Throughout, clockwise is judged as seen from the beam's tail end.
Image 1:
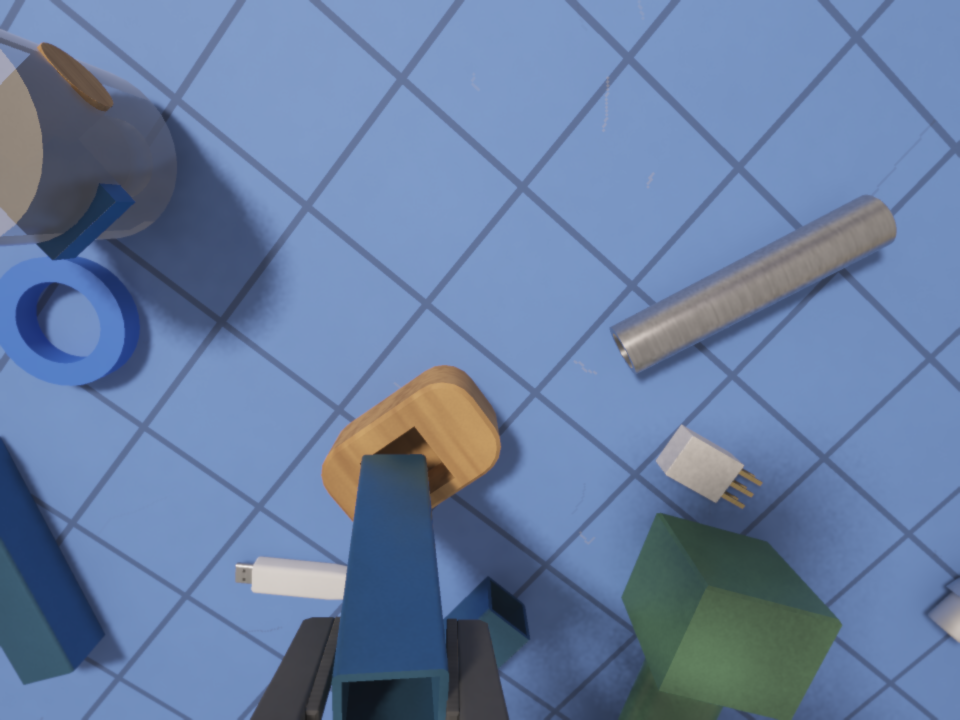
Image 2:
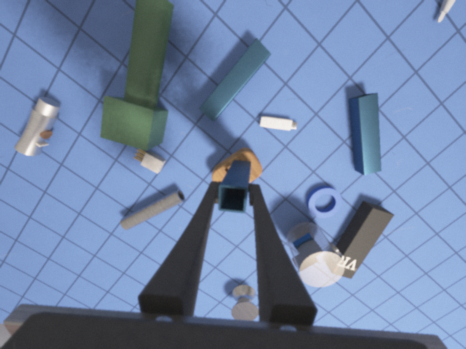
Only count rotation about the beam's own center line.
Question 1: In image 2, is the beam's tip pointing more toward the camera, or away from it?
away
